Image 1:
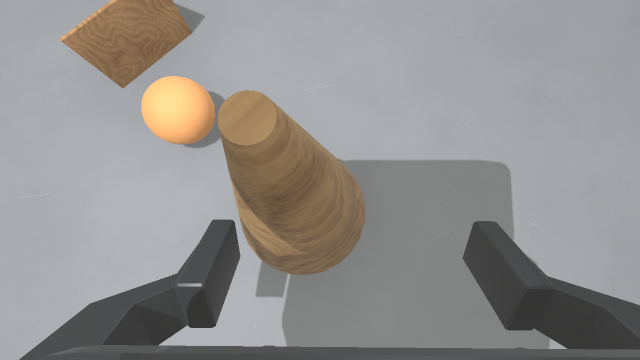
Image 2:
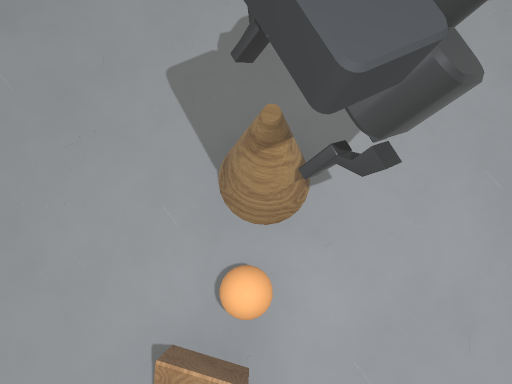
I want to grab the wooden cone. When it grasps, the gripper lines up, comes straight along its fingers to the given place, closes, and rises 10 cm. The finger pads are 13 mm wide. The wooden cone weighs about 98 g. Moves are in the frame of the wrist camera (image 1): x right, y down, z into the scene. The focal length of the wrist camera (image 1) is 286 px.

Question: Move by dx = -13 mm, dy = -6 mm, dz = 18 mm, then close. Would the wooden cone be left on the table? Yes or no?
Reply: No

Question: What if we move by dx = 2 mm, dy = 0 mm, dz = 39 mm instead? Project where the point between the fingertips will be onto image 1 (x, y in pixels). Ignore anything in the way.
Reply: (346, 222)

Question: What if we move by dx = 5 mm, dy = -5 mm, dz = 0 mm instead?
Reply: (369, 223)

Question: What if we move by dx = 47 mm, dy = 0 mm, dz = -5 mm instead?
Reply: (506, 243)

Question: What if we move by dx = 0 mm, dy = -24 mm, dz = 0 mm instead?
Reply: (352, 166)

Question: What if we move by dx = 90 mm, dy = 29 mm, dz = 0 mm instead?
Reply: (630, 329)

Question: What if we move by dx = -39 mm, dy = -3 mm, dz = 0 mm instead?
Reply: (232, 230)

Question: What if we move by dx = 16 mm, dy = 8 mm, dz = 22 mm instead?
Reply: (385, 247)
